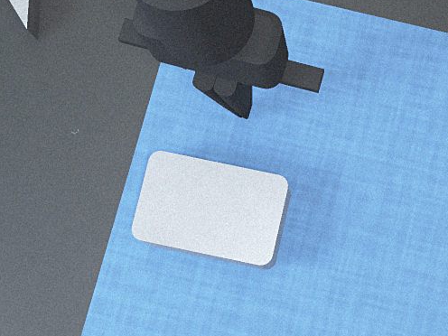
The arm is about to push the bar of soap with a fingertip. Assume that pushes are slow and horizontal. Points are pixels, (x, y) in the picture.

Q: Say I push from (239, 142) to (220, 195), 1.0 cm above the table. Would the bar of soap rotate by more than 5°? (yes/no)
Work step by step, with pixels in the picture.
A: In the picture, it goes mostly down.
The center of mass is at (213, 211).
The push's line passes through the center of mass.
Pushing down, through the center of mass, slides it with almost no turn.
Answer: no
